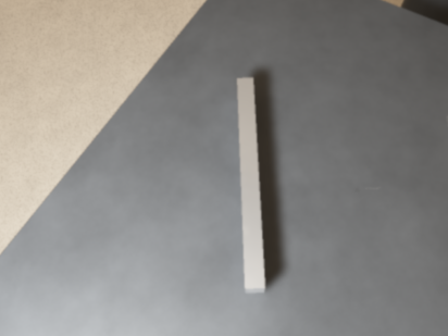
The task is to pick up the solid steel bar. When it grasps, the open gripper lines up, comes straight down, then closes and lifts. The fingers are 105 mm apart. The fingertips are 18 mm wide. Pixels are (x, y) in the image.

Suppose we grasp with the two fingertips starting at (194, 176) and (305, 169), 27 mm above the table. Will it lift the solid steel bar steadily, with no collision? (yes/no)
yes
